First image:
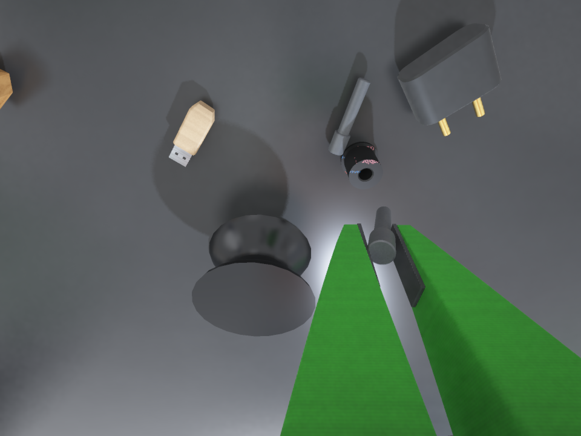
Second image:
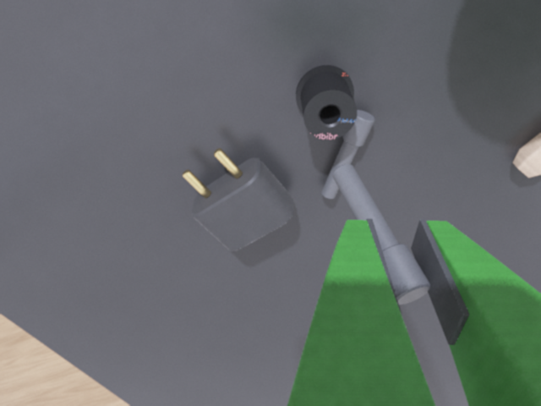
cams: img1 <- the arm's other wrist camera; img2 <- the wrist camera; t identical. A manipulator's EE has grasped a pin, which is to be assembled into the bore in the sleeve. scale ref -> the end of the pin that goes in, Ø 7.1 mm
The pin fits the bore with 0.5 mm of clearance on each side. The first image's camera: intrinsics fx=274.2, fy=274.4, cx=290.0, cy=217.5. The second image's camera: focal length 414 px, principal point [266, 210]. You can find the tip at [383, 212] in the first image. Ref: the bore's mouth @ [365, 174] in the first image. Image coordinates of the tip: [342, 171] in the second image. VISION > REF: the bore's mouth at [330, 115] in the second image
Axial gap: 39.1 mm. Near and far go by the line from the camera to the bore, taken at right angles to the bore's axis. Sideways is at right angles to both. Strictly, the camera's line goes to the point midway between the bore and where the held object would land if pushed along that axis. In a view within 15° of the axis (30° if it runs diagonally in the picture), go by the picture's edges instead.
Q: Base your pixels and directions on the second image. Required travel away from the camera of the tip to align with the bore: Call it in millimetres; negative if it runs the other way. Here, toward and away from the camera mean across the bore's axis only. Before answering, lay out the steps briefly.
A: The second image: tip at [342, 171], bore at [330, 115]
The first image: tip at [383, 212], bore at [365, 174]
Let g be the gap along the axis, d the offset away from the second image's camera, and s the offset to the right in the second image
s ≈ -0.8 mm
In the second image it looks 17.5 mm out along the axis: 0.45 g + 0.89 d = 17.5
In the first image it looks 21.0 mm out along the axis: 0.54 g - 0.83 d - 0.15 s = 21.0
Solving: g = 38.8 mm, d = 0.1 mm
So: -0.1
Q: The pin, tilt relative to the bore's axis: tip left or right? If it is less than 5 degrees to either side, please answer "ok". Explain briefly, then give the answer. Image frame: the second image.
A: Tip at [342, 171]
30 mm back along its center line: [387, 249]
If it were straight, that would be at [358, 233]
The difference has a component of 24.5 px right
At about 3.84 px/mm, that's 24.5 / 3.84 = 6.4 mm
Its rear end leans asin(6.4 / 30) = 12° that way, so its tip points left
So: left
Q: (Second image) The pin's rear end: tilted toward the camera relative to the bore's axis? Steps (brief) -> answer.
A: Tip at [342, 171]
30 mm back along its center line: [387, 249]
If it were straight, that would be at [358, 233]
The difference has a component of 28.9 px away from the camera
At about 2.7 px/mm, that's 28.9 / 2.7 = 10.7 mm
Its rear end leans asin(10.7 / 30) = 21° that way, so its tip points toward the camera
So: no
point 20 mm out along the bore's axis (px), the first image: [373, 192]
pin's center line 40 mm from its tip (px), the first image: [381, 247]
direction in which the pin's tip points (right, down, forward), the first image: [0.32, -0.35, 0.88]
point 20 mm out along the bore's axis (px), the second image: [336, 140]
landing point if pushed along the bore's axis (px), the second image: [328, 116]
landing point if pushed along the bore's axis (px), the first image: [367, 174]
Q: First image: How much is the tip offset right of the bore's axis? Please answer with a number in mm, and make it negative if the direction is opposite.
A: 0.8
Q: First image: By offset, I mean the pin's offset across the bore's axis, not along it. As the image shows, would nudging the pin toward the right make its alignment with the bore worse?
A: Yes
